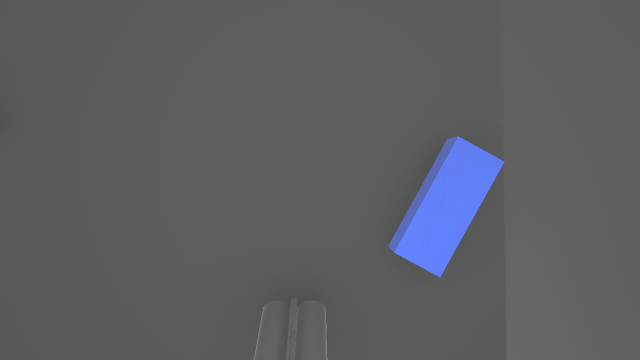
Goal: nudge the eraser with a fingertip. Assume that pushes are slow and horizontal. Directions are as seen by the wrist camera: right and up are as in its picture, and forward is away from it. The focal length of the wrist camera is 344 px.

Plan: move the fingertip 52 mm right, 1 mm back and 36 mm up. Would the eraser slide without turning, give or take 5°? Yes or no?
Yes
